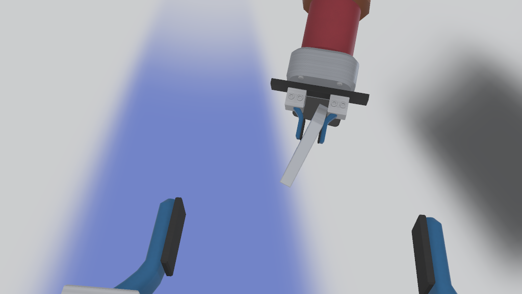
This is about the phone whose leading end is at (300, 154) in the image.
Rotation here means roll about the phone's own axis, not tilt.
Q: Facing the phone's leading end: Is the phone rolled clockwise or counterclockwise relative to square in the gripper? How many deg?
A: 17.2° clockwise

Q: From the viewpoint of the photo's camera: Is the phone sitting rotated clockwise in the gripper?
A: yes

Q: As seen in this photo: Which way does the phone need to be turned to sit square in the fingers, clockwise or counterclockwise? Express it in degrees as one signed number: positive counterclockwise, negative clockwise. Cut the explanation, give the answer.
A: 17.2
